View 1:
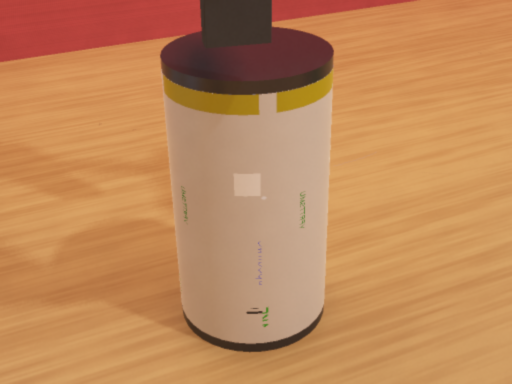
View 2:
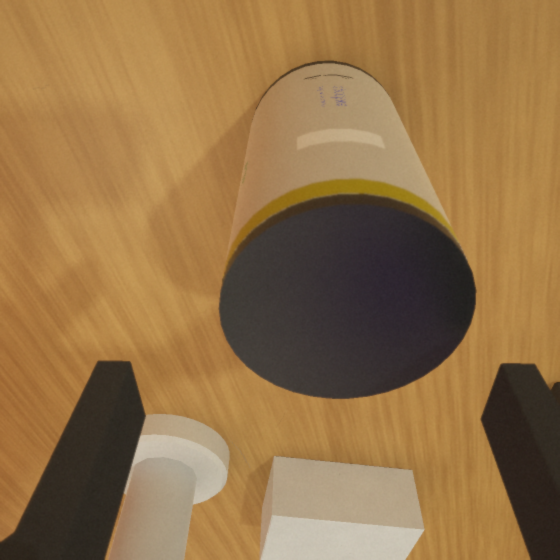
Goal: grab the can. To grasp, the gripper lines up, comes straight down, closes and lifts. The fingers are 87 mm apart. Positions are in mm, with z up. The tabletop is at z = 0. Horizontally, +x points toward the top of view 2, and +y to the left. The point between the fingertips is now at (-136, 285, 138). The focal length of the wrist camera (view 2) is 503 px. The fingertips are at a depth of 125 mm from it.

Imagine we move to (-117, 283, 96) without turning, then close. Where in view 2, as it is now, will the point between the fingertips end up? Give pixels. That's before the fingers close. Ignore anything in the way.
(317, 236)

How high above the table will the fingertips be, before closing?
96 mm

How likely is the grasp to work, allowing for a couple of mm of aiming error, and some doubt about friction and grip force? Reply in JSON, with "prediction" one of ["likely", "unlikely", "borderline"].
{"prediction": "likely"}

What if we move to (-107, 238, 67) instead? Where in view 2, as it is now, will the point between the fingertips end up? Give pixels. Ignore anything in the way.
(454, 163)

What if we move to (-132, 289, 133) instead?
(294, 364)

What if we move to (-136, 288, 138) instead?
(298, 391)
